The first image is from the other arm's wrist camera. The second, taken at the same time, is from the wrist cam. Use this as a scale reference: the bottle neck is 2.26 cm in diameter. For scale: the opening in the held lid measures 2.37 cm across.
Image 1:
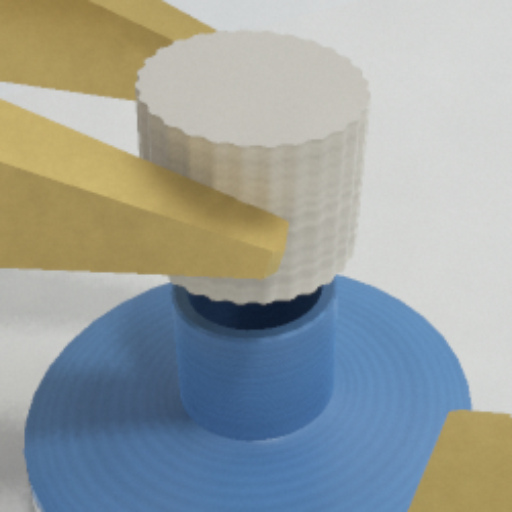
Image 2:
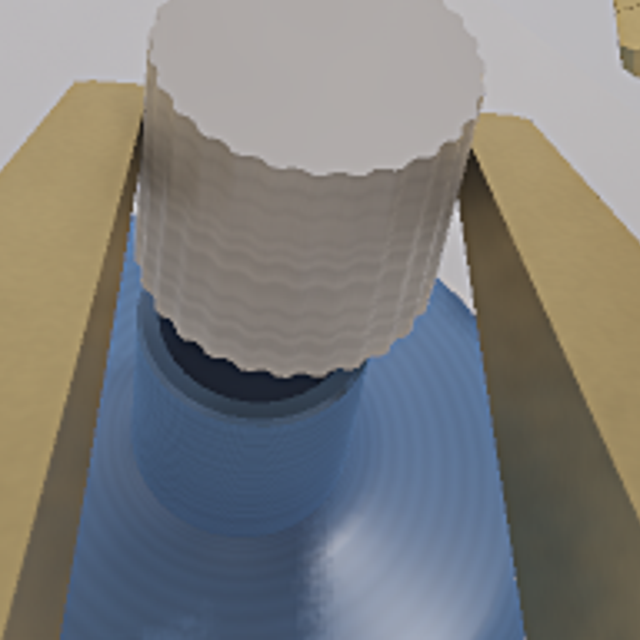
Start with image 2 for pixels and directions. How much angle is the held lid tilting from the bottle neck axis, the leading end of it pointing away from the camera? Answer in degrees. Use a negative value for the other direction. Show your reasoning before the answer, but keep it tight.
If it were straight, the held lid would be seen about 38° from end-on
It's seen about 41° from end-on
Its upper end leans 41 - 38 = 3° farther from the camera, so its leading end points closer to the camera
Answer: -3
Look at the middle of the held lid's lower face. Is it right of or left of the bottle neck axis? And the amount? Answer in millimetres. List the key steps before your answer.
Leading end at (286, 243), bottle neck at (256, 311)
Gap along the axis ≈ 10.3 mm
Pushed straight on, it lands at (275, 312)
Its miss has a component of 19.2 px right
Scale that way ≈ 10.52 px/mm
Offset = 19.2 / 10.52 = 1.8 mm
Answer: right, 1.8 mm
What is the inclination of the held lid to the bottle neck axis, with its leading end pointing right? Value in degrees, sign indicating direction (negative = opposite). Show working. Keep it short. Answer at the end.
Leading end at (286, 243)
20 mm back along its center line: (313, 78)
If it were straight, that would be at (309, 85)
The difference has a component of 3.0 px right
At about 12.24 px/mm, that's 3.0 / 12.24 = 0.2 mm
Its upper end leans asin(0.2 / 20) = 1° that way, so its leading end points left
Answer: -1
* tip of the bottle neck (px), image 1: (255, 285)
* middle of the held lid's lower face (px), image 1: (252, 234)
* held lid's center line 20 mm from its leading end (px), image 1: (255, 106)
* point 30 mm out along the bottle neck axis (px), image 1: (250, 99)
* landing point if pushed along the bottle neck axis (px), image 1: (254, 293)
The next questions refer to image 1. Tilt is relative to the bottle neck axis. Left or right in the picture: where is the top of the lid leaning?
Right
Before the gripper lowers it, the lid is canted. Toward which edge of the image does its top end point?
Right
